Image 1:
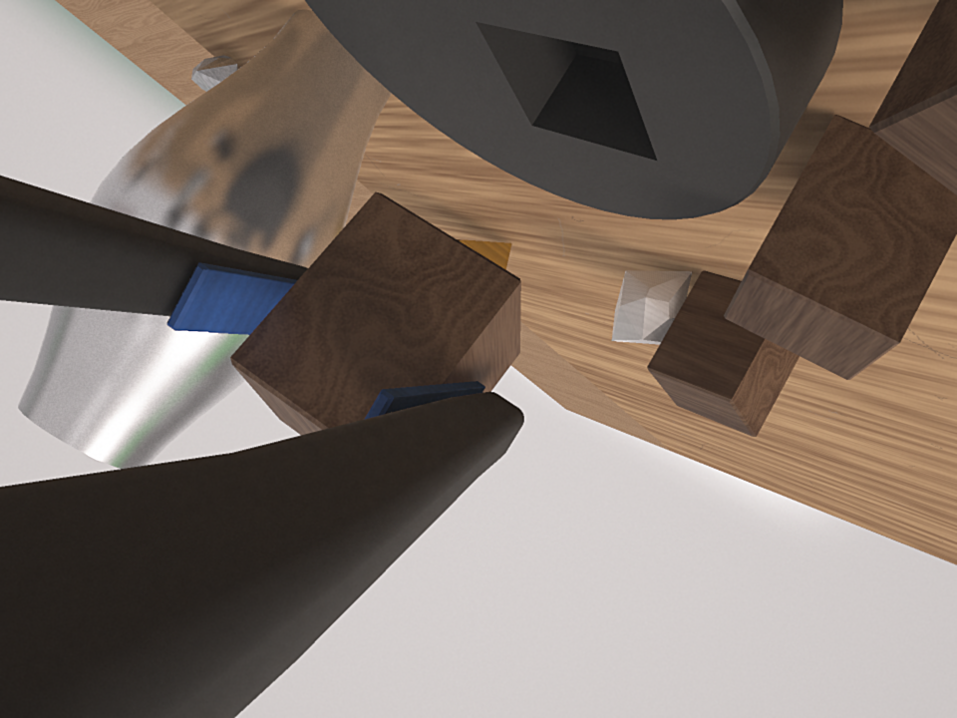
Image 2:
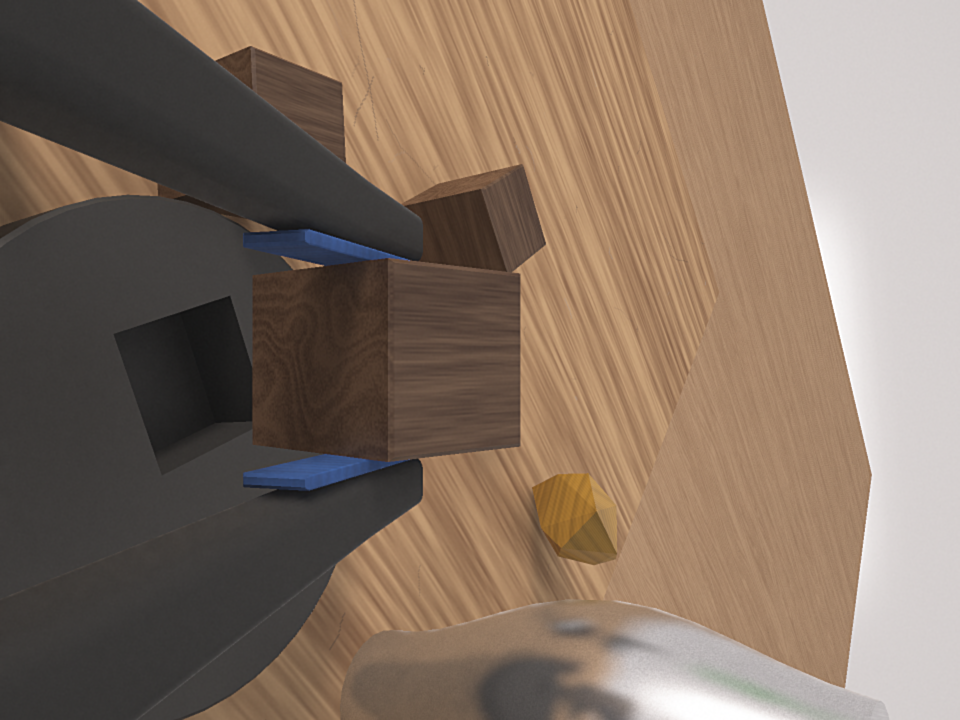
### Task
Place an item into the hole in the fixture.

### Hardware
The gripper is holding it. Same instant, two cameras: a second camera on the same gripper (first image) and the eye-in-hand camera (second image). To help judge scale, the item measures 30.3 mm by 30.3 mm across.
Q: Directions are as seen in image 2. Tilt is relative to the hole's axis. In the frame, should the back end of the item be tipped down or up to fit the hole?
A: up
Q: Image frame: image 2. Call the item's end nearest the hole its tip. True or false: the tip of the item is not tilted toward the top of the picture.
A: False
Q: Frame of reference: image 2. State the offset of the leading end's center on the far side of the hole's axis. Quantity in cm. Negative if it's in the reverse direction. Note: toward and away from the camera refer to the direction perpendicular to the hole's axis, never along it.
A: -0.57
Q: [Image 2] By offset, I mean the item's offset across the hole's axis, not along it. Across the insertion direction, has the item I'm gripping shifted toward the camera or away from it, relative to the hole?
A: It has shifted toward the camera.
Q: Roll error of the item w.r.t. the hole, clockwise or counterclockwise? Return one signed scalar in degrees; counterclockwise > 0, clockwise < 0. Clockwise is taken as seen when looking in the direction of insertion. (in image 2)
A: -18
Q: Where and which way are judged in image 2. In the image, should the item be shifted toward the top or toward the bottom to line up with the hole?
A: Toward the bottom
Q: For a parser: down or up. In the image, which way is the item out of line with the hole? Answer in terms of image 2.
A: up
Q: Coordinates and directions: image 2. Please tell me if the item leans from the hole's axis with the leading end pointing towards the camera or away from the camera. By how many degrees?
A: Away, 9°
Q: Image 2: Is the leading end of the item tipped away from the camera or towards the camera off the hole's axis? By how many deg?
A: Away, 9°
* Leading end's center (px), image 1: [454, 275]
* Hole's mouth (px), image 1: [569, 93]
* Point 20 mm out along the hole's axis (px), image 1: [518, 175]
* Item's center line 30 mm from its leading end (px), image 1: [352, 401]
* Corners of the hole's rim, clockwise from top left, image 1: [475, 21], [618, 51], [657, 160], [531, 125]
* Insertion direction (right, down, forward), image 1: [0.51, -0.84, 0.15]
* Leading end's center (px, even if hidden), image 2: [319, 359]
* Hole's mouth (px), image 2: [197, 381]
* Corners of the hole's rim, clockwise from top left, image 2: [113, 333], [230, 295], [268, 420], [161, 475]
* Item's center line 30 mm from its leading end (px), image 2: [426, 359]
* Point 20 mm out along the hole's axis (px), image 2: [256, 376]
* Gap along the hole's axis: 4.50 cm
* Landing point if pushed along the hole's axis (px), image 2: [175, 373]
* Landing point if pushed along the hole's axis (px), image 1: [576, 80]
